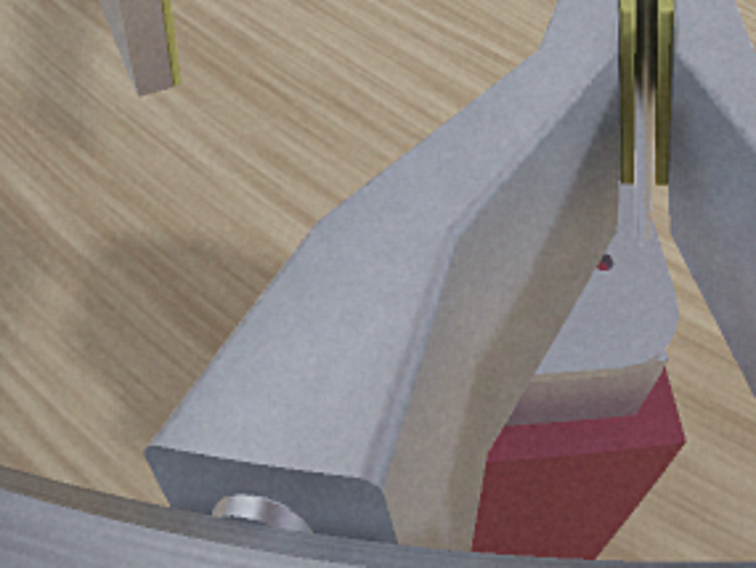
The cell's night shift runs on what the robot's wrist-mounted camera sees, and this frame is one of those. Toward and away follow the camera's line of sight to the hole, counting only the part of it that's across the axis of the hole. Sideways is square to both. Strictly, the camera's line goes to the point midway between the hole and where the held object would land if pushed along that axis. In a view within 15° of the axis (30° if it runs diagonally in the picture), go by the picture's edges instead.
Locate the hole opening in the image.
[602, 261]
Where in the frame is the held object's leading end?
[642, 245]
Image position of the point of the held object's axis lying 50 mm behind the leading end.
[646, 47]
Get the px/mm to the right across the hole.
5.8
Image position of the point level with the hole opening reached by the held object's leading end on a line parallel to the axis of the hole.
[626, 282]
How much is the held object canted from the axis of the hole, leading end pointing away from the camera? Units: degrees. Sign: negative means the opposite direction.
13
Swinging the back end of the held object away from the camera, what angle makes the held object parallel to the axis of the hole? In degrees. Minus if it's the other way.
13
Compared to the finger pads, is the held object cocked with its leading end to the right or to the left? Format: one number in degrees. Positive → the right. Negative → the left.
0
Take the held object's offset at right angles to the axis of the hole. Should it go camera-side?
No.
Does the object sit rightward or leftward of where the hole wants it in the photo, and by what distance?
Rightward, 5.2 mm
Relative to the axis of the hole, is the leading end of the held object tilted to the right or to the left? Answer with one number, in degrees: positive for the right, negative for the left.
11
